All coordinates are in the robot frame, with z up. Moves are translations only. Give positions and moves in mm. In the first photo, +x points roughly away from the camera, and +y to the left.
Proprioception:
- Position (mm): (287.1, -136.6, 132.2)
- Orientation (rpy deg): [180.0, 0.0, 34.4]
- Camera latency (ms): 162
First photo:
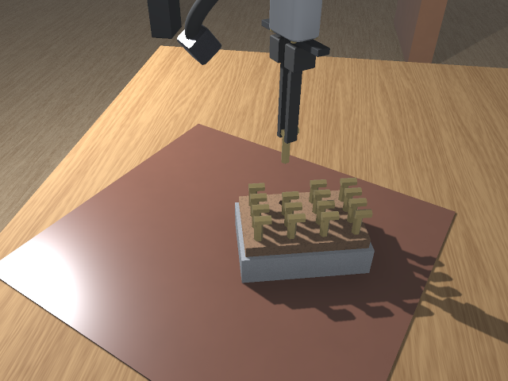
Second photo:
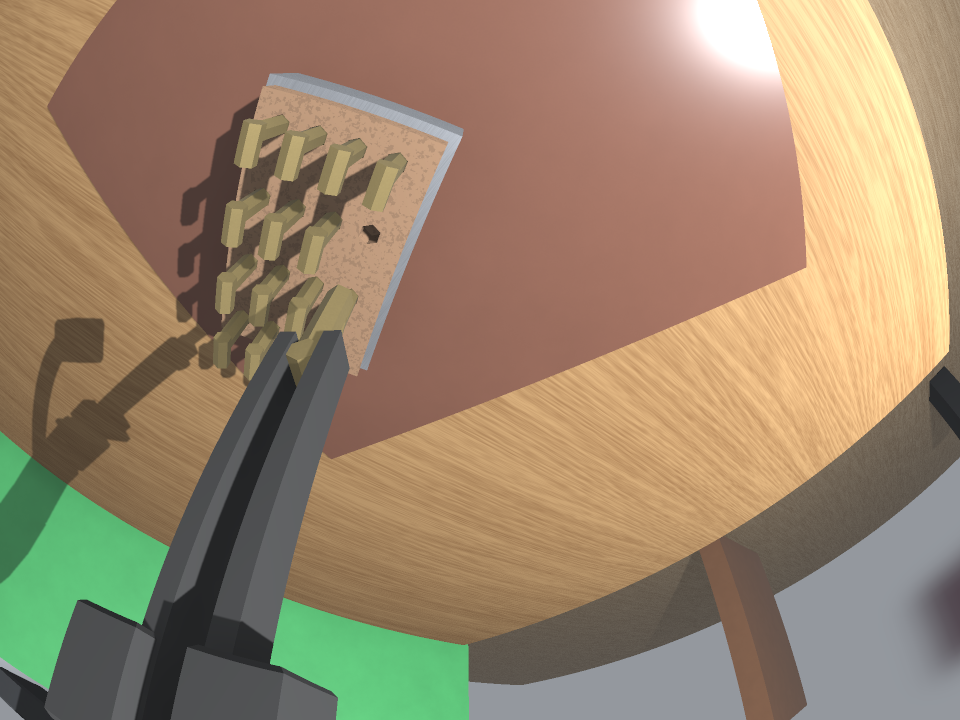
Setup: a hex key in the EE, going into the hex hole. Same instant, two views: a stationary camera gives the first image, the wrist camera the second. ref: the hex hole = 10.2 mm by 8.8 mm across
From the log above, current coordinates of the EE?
(287.1, -136.6, 132.2)
